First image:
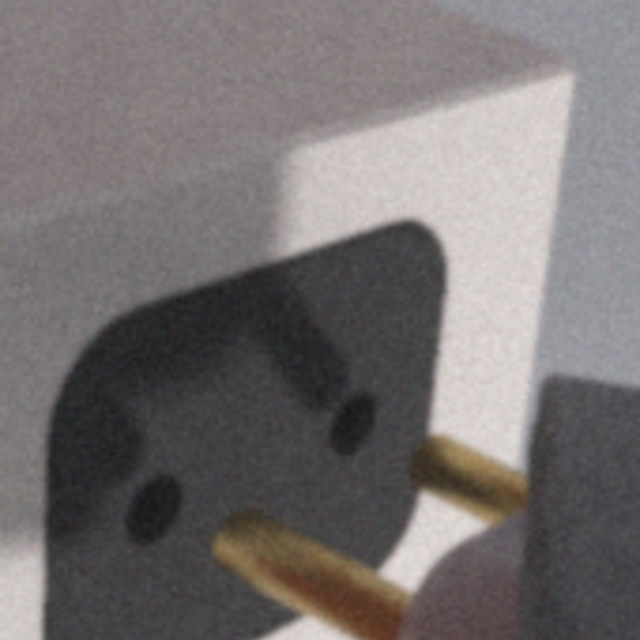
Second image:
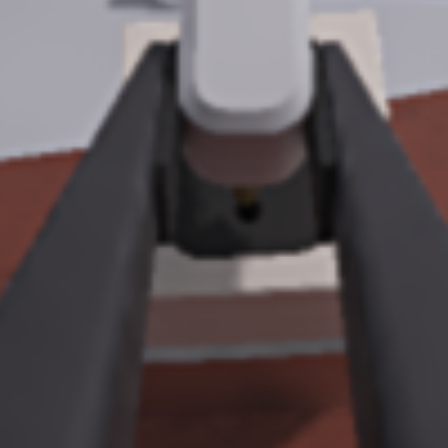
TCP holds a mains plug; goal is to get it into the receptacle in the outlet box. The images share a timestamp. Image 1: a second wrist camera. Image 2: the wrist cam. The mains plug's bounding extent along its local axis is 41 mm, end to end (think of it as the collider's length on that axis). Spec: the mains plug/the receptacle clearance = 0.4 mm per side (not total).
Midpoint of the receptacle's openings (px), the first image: [259, 464]
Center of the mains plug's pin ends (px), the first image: [334, 494]
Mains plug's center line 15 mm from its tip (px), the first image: [512, 587]
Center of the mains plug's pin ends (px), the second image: [244, 144]
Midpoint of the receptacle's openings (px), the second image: [245, 162]
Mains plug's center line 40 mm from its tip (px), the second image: [244, 29]
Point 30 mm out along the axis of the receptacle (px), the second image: [243, 85]
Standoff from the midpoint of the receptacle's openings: 5.8 mm
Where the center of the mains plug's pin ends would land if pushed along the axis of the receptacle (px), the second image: [245, 158]
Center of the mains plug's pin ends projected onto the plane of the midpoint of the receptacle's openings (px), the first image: [268, 461]

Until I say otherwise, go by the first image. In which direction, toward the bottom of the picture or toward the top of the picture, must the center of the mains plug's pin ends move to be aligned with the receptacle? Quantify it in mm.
Down, 0.5 mm

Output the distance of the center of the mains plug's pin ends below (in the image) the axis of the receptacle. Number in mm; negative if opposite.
-0.5

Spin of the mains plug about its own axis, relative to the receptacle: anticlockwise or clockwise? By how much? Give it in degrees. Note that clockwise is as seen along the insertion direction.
Clockwise, 3°

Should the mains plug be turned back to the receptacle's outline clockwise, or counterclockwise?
counterclockwise

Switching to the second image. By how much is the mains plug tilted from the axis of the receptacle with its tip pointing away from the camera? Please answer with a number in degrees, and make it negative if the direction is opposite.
0

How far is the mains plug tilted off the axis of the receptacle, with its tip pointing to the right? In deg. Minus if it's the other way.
0
